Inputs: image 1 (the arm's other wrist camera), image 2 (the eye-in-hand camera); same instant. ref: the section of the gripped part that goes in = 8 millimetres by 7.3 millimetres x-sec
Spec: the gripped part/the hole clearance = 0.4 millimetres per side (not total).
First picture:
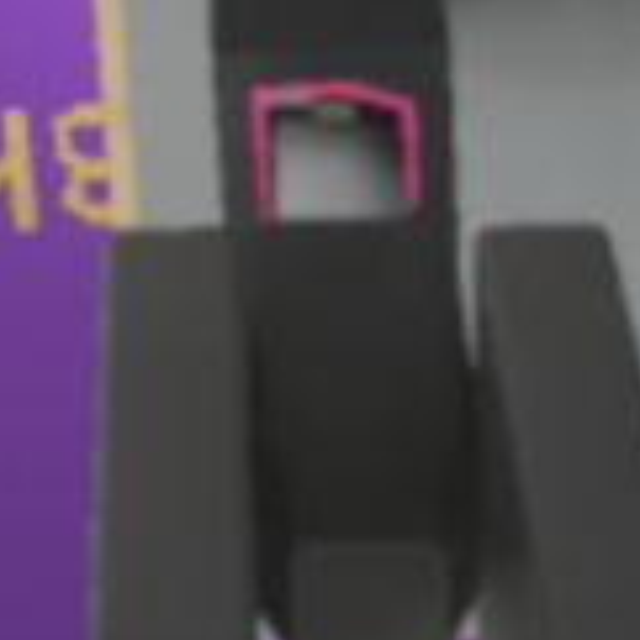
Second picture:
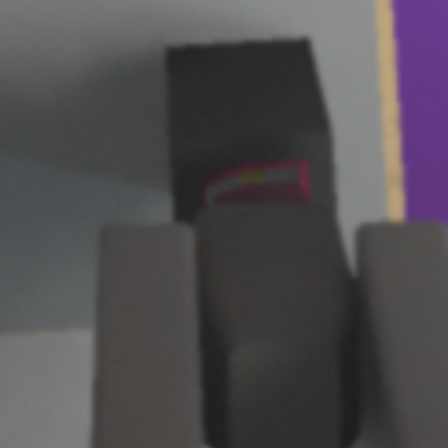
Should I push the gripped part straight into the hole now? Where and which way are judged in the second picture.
Not yet. Turn the gripped part 3.1° counterclockwise, as seen from its rear end. Then push it straight in.
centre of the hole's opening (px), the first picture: (337, 157)
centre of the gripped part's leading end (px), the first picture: (337, 172)
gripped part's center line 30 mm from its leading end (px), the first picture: (365, 555)
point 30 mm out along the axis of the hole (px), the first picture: (368, 519)
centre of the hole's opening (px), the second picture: (255, 221)
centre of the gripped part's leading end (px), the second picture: (257, 227)
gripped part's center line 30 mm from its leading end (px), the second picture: (280, 381)
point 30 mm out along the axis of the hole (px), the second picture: (276, 383)
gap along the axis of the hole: 0.15 cm
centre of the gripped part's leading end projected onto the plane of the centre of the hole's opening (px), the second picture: (256, 220)
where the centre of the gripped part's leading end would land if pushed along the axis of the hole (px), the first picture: (336, 157)
